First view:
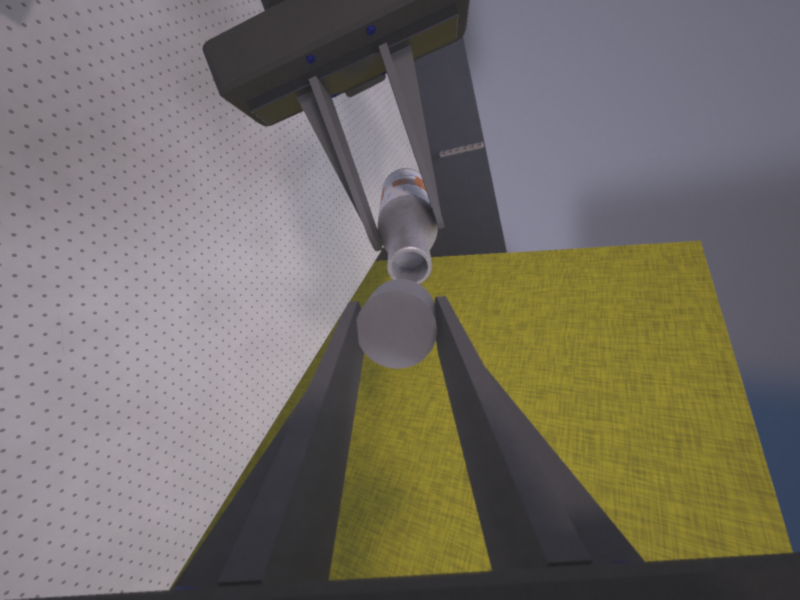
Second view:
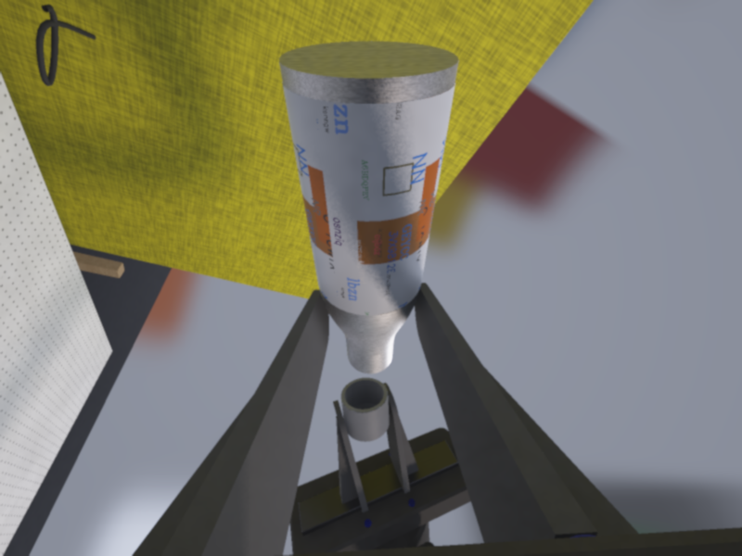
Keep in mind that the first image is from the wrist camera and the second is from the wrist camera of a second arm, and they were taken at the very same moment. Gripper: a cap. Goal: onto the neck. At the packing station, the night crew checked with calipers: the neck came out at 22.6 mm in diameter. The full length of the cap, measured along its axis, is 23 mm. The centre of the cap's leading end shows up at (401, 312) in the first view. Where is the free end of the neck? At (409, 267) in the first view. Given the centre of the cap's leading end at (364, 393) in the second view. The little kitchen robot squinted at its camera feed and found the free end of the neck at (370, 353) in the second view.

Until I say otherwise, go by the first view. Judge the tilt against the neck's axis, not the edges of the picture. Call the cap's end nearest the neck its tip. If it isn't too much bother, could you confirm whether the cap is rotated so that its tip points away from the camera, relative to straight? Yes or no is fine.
Yes

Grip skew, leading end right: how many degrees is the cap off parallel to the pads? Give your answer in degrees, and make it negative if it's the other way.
5.6

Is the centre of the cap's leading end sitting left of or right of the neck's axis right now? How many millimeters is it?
4.4 mm left

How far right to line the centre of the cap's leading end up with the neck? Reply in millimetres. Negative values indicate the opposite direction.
4.4

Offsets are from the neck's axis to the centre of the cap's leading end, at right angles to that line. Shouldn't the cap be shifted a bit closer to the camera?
No

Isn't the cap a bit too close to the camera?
Yes

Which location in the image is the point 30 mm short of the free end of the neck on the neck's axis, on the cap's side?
(411, 302)

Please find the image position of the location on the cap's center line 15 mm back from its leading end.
(398, 323)

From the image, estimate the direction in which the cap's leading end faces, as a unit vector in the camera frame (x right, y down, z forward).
[0.09, -0.24, 0.97]

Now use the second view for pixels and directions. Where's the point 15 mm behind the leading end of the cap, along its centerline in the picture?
(365, 412)

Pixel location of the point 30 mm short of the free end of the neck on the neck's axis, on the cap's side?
(370, 380)

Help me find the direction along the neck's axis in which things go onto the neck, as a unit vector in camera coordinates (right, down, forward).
[0.00, -0.70, -0.71]

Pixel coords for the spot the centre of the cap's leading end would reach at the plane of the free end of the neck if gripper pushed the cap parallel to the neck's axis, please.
(363, 359)

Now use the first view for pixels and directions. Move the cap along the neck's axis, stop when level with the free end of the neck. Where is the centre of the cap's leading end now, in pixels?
(400, 264)

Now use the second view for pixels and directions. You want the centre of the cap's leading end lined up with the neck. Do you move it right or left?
right
